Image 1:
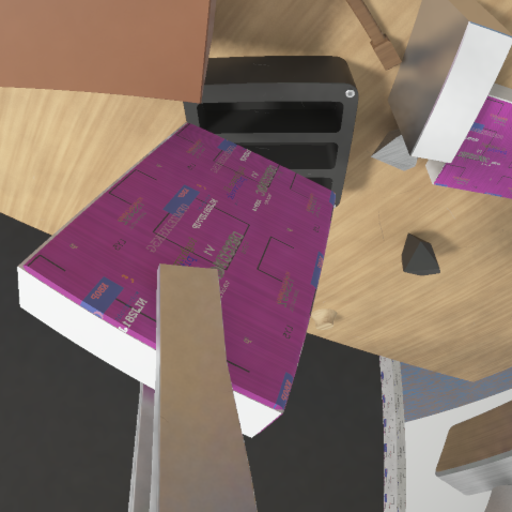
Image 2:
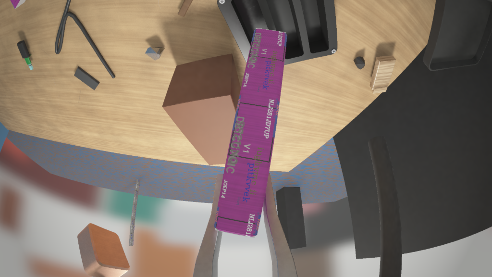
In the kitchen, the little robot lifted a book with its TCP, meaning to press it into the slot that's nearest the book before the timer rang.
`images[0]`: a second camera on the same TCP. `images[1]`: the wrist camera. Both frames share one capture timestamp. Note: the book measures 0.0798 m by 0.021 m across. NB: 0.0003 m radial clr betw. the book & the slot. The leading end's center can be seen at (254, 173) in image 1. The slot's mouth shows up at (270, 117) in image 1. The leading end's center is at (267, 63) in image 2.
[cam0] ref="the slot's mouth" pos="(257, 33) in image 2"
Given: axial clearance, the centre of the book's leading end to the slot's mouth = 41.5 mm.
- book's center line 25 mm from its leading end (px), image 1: (239, 197)
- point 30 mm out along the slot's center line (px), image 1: (272, 154)
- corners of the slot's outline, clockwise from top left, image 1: (195, 103), (344, 101), (340, 133), (200, 134)
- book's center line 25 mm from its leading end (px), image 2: (262, 90)
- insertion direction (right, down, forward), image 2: [-0.03, -0.86, 0.52]
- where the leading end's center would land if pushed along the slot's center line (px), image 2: (262, 40)
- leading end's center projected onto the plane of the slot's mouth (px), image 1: (254, 120)

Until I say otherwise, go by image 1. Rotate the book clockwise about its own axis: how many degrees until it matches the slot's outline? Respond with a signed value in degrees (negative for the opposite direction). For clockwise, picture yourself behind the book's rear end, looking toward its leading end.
-20

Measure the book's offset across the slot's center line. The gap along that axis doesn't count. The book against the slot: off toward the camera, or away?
away

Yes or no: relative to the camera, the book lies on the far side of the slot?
Yes

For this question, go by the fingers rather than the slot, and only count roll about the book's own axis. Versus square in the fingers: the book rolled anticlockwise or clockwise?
anticlockwise

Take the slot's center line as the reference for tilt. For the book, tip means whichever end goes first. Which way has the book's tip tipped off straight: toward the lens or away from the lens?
Away from the lens, by 19°.

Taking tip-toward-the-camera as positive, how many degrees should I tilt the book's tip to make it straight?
19 degrees

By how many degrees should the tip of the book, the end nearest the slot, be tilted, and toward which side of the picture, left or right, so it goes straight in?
14° to the left

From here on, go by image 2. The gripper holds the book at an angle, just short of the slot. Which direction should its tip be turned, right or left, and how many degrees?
Left, 16 degrees

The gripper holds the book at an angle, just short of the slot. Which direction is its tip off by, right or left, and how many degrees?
Right, 16 degrees
